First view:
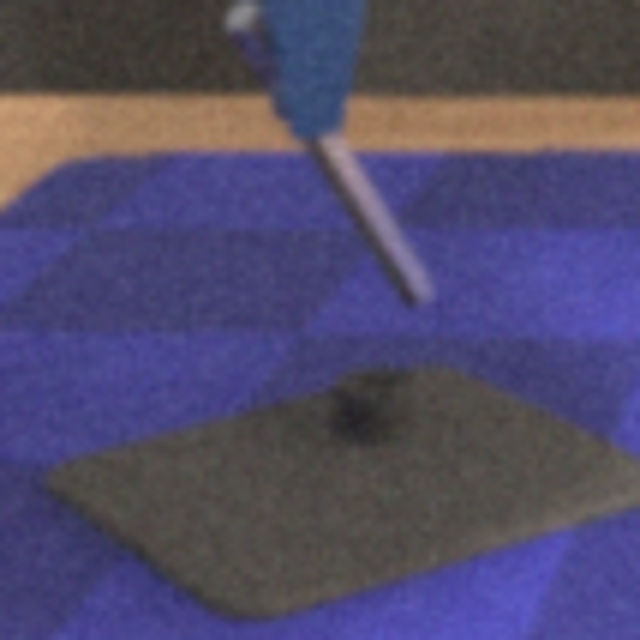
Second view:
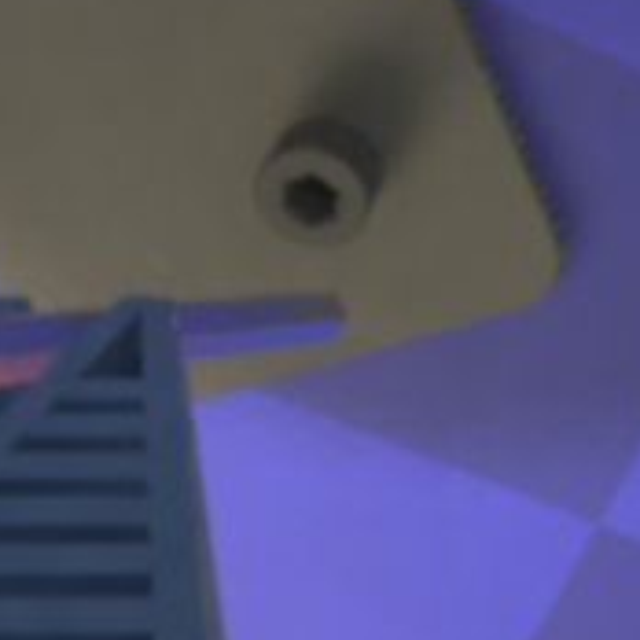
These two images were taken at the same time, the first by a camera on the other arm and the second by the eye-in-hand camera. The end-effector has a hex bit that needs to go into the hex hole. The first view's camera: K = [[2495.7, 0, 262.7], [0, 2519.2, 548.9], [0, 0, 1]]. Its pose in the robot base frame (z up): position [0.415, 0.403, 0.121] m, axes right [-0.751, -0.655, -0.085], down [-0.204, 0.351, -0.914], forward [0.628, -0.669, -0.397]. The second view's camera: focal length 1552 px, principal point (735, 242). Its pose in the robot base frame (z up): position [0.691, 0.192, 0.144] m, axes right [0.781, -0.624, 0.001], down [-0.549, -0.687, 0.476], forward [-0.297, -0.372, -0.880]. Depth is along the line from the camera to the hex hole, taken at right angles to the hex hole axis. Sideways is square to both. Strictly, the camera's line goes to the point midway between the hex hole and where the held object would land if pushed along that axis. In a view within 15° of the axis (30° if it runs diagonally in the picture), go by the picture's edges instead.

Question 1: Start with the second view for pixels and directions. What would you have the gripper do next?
Swing the hex bit's rear end 27 deg right and 17 deg to the far side, pivoting on its tip. Turn it 18 deg counterclockwise, as seen from its rear end. Shift the hex bit 5.9 mm left and 5.0 mm to the near side. Then slide it straight in.
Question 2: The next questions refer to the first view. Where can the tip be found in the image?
(418, 295)
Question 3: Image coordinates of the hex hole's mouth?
(374, 380)
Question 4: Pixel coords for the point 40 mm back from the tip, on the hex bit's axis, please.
(278, 72)
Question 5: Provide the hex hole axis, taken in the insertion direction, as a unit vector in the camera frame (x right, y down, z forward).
[0.08, 0.91, 0.40]
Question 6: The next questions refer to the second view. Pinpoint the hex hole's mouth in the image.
(311, 199)
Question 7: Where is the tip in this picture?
(325, 315)
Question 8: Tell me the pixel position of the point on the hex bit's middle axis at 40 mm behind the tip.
(20, 347)
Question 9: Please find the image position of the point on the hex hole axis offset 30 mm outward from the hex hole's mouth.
(221, 369)
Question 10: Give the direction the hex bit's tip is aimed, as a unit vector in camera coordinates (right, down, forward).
[0.27, -0.01, 0.96]
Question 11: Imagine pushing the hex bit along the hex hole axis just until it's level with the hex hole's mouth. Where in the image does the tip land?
(348, 264)
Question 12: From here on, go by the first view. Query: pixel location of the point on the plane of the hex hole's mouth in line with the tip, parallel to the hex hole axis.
(422, 365)
